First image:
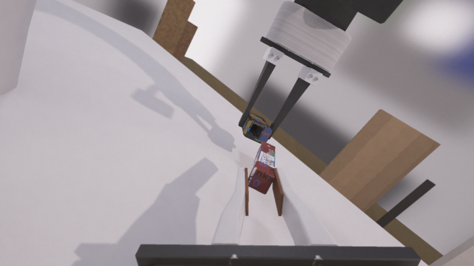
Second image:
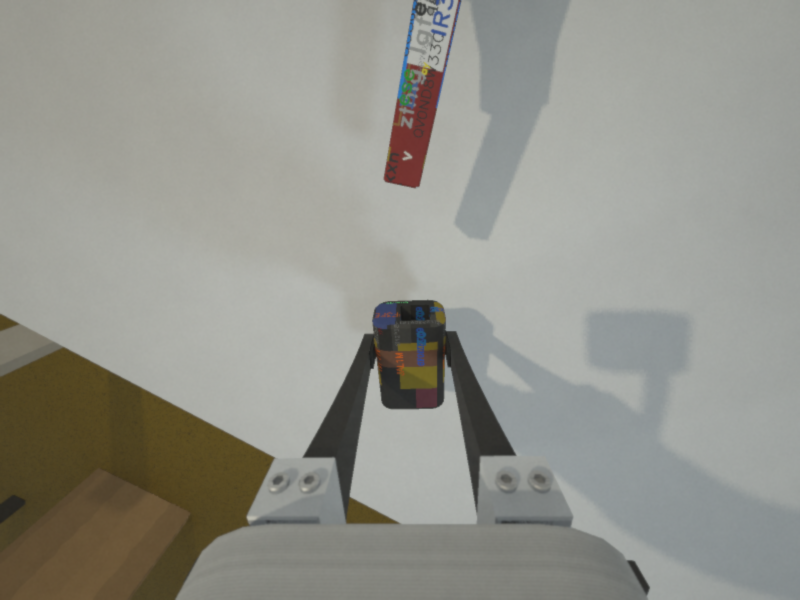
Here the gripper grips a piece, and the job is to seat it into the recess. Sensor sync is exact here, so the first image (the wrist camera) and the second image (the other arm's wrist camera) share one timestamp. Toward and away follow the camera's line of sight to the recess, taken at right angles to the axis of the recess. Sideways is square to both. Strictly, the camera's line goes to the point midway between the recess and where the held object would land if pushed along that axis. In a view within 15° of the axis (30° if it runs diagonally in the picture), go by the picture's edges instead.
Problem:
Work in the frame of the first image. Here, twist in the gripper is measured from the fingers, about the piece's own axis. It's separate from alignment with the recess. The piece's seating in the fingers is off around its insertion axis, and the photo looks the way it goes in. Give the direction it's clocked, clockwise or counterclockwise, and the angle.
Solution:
clockwise, 24°
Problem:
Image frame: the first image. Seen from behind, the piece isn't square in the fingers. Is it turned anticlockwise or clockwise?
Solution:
clockwise
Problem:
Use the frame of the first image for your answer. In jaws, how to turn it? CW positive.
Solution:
-24°
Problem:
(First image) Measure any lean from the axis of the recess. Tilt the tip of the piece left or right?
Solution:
Left
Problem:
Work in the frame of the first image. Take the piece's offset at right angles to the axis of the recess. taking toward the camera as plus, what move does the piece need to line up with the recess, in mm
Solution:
+3.5 mm
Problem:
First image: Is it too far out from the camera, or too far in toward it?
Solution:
Too far out from the camera, 3.5 mm.
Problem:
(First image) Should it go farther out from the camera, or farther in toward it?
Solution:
Farther in toward the camera, 3.5 mm.
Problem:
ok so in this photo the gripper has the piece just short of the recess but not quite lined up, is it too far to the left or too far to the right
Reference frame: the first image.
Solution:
too far to the right
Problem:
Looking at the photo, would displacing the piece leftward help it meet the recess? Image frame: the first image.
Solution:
Yes
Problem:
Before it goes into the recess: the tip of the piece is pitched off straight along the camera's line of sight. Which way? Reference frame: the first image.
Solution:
Away from the lens
